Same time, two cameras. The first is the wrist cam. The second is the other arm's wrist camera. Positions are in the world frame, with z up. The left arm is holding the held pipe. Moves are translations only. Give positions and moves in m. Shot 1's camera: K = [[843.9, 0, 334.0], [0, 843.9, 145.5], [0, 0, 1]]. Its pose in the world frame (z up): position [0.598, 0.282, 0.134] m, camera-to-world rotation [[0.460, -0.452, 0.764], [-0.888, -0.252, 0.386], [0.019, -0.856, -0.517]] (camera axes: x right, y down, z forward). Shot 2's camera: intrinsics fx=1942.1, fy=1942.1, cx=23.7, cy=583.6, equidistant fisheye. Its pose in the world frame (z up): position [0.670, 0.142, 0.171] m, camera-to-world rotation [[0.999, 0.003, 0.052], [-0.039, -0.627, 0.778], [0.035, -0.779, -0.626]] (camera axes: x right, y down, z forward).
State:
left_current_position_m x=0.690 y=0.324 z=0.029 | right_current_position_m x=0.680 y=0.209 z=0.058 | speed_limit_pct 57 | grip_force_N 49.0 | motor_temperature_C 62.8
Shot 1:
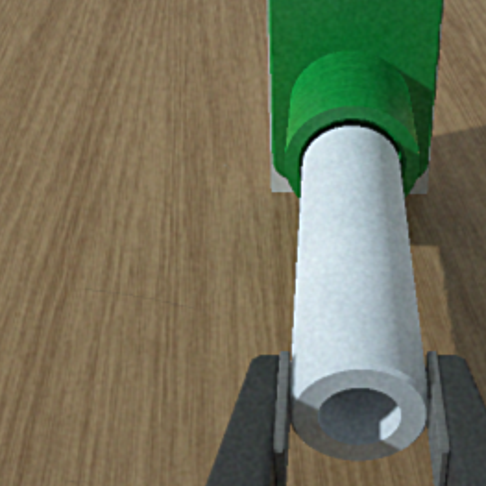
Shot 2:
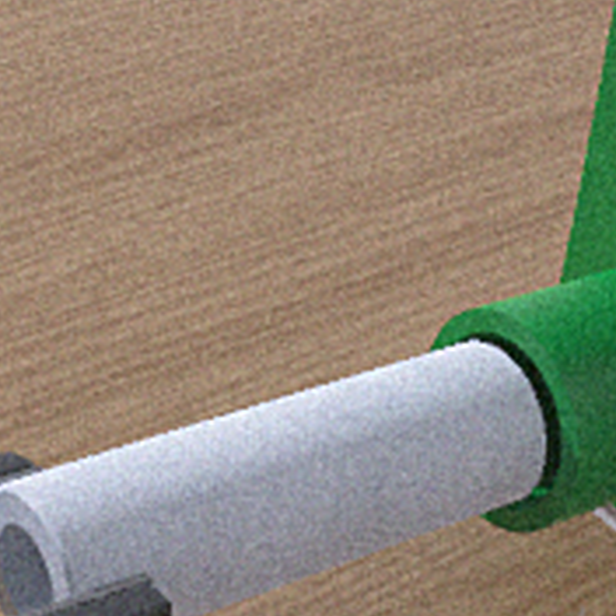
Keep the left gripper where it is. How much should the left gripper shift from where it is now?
x=0.000 y=0.000 z=0.000

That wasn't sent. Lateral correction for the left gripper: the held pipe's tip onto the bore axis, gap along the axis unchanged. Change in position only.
x=0.000 y=0.000 z=0.000
